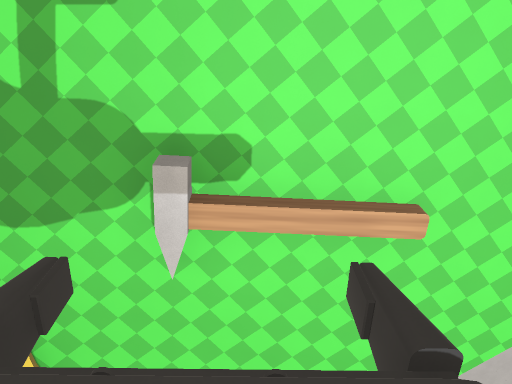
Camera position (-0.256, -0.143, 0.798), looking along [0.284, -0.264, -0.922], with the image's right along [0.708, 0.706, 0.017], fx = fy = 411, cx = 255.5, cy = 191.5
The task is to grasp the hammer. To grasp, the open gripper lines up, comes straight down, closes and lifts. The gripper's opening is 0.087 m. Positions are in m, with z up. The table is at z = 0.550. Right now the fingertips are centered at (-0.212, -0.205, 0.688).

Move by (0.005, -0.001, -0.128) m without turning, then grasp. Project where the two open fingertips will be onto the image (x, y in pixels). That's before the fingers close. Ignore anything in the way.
(160, 158) and (304, 162)

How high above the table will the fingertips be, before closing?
0.010 m

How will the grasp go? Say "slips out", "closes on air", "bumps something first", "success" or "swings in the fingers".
bumps something first

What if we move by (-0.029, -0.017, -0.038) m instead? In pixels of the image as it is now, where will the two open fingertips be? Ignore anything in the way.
(21, 200) and (245, 205)

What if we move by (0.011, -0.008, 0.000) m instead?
(85, 310) and (351, 314)

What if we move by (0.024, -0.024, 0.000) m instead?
(88, 357) and (339, 360)
